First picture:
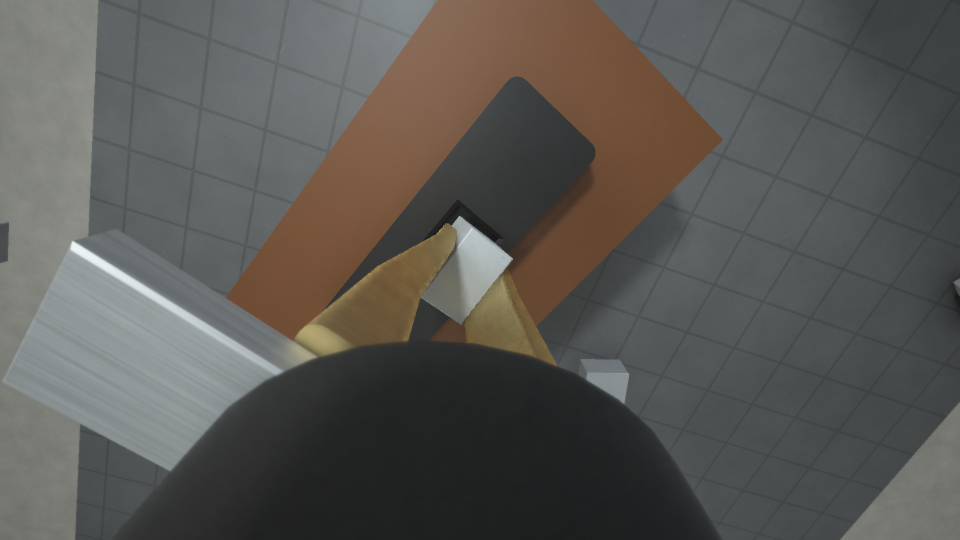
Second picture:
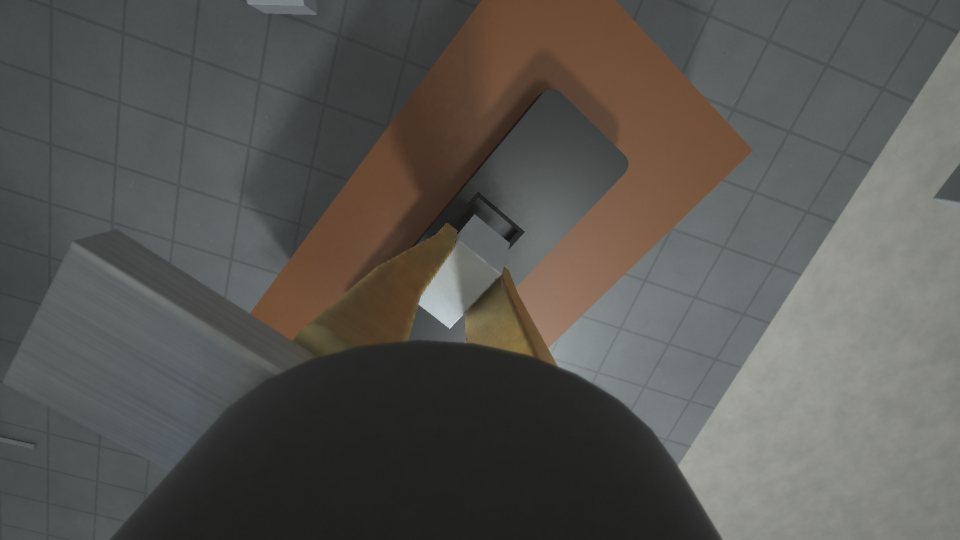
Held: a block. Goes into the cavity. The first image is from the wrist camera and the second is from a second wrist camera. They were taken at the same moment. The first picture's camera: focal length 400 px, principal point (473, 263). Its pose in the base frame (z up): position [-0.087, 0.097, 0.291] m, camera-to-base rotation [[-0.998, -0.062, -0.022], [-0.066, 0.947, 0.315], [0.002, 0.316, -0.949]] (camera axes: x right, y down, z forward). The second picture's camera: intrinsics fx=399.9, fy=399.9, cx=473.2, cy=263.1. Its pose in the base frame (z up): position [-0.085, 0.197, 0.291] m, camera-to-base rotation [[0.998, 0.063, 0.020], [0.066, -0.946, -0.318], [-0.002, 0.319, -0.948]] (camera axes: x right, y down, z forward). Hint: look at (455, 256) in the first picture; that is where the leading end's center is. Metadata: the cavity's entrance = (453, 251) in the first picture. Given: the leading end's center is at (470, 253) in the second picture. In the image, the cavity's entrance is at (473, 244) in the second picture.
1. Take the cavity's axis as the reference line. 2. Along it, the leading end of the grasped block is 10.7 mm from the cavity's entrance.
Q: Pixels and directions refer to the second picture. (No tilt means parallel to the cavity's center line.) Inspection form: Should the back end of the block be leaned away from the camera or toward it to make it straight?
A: The back end should be leaned 4.4° toward the camera.

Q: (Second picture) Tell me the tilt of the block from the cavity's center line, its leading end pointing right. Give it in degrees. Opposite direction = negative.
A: 9.7

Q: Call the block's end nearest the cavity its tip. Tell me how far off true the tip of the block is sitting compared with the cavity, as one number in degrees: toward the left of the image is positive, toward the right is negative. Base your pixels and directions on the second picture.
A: -9.7°

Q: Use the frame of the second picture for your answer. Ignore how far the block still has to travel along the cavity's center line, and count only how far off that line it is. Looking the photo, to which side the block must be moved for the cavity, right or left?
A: Right

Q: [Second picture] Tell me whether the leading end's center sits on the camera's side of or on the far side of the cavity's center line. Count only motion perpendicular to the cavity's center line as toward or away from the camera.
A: Far side
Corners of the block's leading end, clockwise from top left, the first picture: (459, 217), (491, 242), (450, 294), (417, 271)
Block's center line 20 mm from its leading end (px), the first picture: (461, 269)
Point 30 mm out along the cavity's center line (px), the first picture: (449, 274)
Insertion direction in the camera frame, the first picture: [0.00, -0.32, 0.95]
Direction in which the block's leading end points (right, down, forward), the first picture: [-0.17, -0.24, 0.95]
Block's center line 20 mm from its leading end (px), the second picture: (460, 273)
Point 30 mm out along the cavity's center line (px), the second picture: (472, 266)
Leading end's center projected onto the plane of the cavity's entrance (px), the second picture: (470, 246)
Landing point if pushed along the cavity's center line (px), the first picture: (456, 249)
